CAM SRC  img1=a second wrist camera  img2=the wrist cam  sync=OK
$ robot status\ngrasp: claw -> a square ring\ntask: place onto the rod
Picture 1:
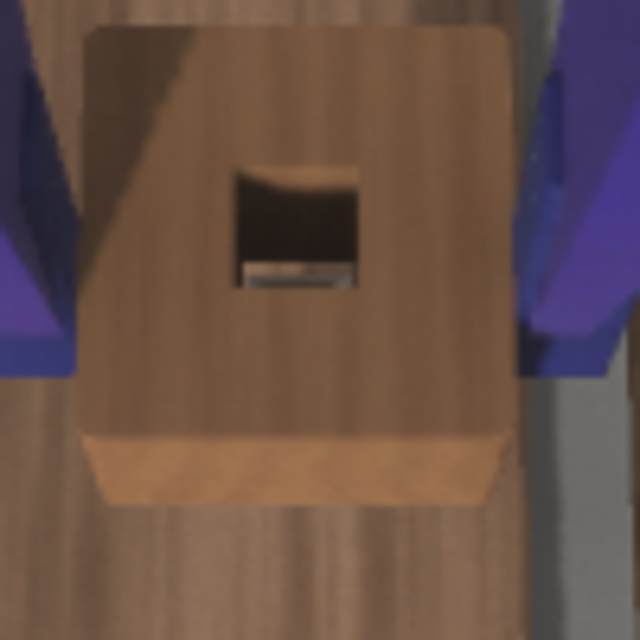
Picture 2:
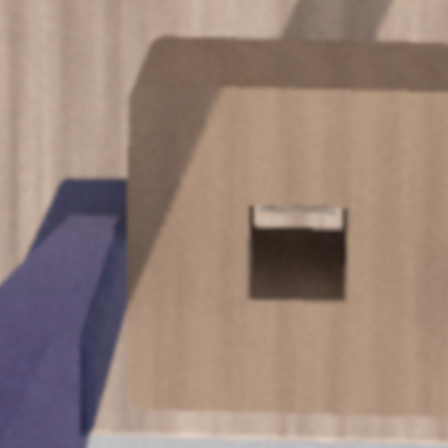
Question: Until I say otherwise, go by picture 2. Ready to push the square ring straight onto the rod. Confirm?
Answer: Yes. It's lined up and straight, so push it straight on.
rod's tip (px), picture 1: x=297, y=320
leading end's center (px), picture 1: x=298, y=316
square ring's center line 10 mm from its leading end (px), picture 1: x=296, y=271
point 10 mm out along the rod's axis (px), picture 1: x=296, y=277
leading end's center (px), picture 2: x=299, y=185
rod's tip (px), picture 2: x=298, y=178
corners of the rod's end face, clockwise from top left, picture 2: x=268, y=149, x=329, y=150, x=328, y=208, x=267, y=206
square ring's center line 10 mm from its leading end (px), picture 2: x=298, y=219
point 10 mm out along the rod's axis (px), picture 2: x=297, y=213
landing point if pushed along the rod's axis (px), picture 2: x=299, y=180
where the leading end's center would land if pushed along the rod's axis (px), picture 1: x=298, y=322
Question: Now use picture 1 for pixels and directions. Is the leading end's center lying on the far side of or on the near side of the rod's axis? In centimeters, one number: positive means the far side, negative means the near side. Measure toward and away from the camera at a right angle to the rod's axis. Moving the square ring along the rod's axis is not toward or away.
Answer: -0.01
